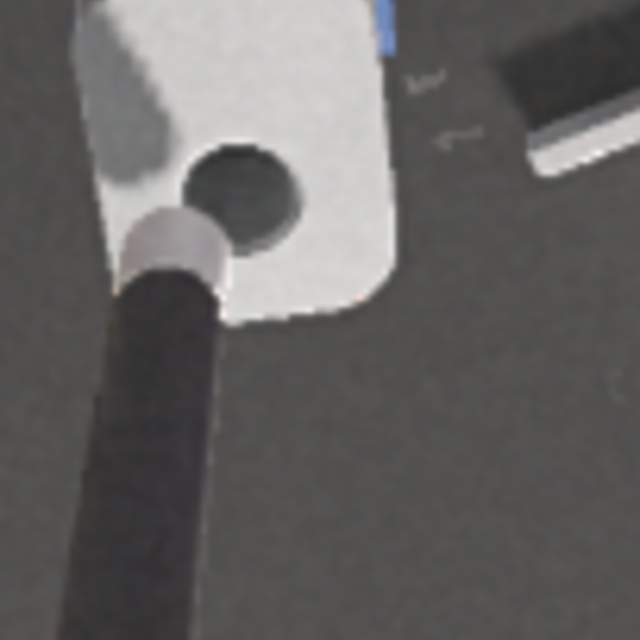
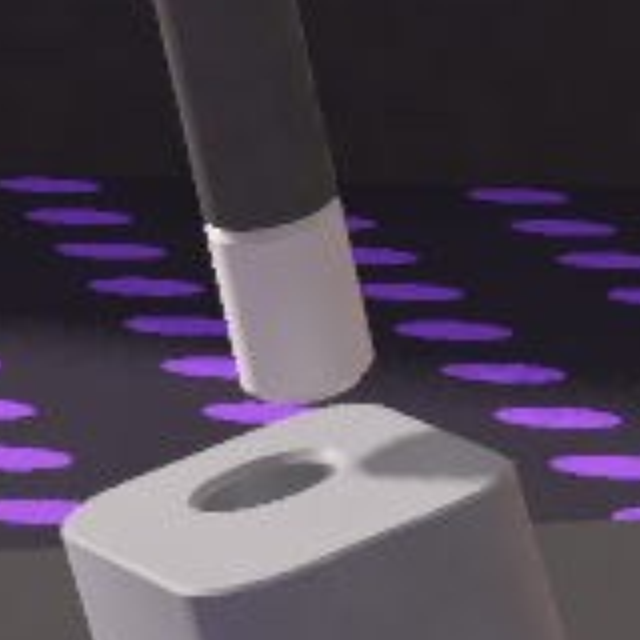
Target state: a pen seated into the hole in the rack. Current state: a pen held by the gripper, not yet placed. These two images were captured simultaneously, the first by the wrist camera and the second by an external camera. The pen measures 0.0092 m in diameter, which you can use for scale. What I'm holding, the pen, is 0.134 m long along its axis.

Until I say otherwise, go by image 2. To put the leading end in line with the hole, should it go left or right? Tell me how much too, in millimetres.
4.7 mm left
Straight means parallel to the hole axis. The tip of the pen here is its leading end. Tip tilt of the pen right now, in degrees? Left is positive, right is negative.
+4°
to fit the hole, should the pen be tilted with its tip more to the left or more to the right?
right
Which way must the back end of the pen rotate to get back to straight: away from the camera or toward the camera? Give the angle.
Away from the camera, 7°
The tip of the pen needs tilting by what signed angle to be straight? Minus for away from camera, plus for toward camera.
+7°
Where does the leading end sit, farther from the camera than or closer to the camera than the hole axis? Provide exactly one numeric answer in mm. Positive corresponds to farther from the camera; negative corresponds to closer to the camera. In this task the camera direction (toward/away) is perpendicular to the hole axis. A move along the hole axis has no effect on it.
3.3
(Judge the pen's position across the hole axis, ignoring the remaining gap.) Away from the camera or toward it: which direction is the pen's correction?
Toward the camera.
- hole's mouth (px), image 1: (238, 199)
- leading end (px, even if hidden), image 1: (175, 253)
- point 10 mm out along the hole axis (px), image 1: (238, 260)
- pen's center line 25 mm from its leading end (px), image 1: (158, 382)
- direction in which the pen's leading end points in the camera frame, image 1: [0.08, -0.56, 0.82]
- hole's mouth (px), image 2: (266, 479)
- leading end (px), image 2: (310, 381)
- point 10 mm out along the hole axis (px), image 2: (225, 343)
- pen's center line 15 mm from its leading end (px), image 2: (265, 181)
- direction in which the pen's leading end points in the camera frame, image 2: [0.18, 0.92, 0.34]
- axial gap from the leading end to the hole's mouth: 4.8 mm
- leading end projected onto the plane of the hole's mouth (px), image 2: (329, 446)
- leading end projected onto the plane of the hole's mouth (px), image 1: (176, 224)
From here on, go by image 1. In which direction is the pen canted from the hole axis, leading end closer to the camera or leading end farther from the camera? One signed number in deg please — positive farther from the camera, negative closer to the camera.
8
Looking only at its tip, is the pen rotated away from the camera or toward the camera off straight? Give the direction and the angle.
Away from the camera, 8°
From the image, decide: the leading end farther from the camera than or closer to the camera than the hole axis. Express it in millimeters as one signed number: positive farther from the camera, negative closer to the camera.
2.4
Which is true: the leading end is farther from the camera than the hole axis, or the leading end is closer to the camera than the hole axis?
farther
